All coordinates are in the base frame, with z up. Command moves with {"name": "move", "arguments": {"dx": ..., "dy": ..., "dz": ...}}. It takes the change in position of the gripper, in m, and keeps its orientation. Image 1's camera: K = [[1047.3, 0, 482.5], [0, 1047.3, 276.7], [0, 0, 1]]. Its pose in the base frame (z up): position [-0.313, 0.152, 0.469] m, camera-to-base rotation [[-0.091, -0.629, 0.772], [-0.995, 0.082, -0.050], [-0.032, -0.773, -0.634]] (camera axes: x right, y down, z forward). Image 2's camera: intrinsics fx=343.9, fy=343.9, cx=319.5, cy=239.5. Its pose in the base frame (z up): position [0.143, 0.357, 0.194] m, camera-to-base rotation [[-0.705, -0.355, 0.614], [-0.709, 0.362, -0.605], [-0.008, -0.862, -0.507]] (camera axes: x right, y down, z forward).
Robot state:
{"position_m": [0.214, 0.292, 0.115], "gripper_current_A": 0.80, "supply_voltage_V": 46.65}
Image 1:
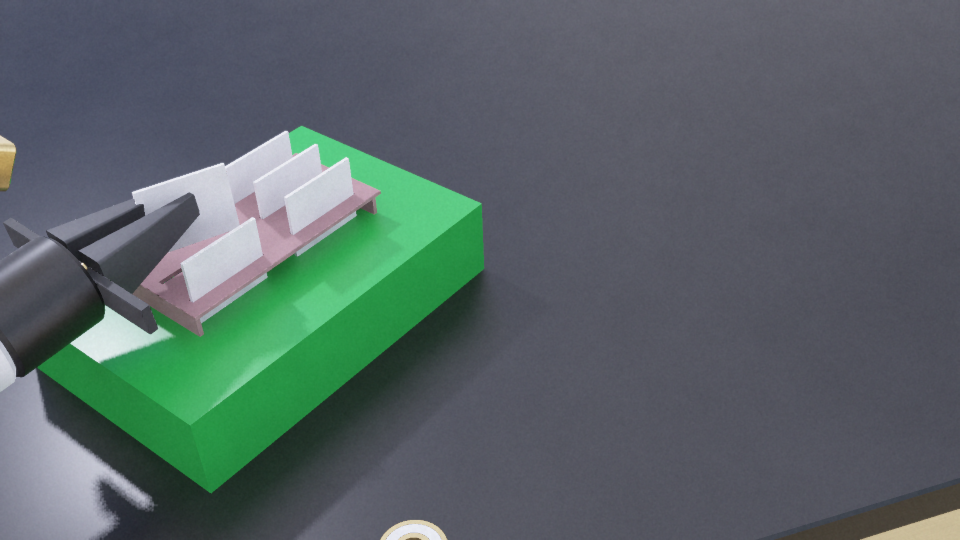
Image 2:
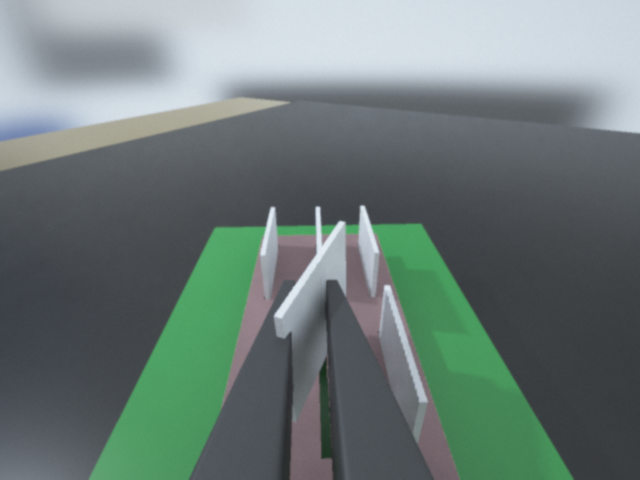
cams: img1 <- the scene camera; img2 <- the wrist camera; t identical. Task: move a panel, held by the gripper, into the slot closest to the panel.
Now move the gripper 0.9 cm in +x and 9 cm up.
{"name": "move", "arguments": {"dx": 0.009, "dy": 0.000, "dz": 0.090}}
